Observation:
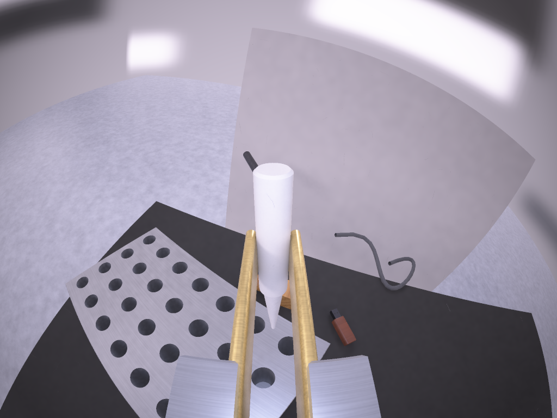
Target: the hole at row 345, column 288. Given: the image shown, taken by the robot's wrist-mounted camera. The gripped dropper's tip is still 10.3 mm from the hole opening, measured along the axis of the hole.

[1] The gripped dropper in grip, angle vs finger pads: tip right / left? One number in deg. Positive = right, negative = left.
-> 0
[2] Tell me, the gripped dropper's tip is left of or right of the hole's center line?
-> left
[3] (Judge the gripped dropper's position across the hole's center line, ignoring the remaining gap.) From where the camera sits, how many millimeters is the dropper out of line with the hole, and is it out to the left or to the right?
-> 12 mm, to the left
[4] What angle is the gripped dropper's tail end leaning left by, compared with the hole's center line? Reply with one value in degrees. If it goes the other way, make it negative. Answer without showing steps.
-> 2
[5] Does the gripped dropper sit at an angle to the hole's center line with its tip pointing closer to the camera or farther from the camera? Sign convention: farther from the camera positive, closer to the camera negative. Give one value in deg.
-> -1
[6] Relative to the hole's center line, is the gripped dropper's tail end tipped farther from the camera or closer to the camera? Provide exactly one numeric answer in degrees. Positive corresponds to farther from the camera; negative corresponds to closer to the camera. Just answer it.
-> 1
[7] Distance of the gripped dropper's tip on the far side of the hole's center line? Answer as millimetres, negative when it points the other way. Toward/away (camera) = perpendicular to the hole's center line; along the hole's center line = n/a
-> 7
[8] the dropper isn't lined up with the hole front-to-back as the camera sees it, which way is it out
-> back, away from the camera
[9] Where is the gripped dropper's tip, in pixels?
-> [273, 327]
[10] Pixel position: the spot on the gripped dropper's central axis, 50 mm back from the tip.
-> [273, 277]
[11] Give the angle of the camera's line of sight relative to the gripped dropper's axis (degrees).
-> 29 degrees
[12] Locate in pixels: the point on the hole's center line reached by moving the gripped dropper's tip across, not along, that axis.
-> [290, 339]
